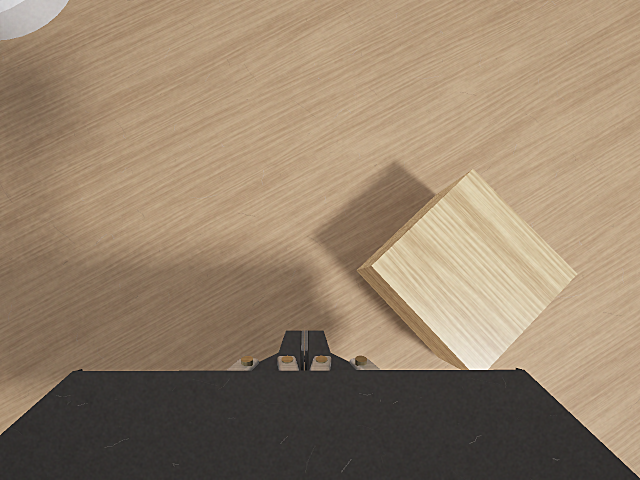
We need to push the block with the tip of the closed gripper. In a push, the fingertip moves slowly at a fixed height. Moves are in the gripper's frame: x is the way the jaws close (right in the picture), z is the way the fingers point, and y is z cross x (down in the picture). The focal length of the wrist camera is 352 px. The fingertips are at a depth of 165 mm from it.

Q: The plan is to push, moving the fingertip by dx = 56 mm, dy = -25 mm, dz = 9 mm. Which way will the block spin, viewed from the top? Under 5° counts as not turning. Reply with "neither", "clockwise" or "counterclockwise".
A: neither

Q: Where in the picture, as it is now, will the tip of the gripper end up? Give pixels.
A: (420, 289)

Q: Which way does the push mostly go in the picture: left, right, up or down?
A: right

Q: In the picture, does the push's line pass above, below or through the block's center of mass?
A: Through it

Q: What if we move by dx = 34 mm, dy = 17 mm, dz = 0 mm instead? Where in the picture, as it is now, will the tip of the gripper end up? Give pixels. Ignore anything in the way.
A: (375, 378)

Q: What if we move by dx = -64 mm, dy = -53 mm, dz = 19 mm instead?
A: (174, 226)

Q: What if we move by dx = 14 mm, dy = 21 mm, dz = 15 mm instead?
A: (330, 370)
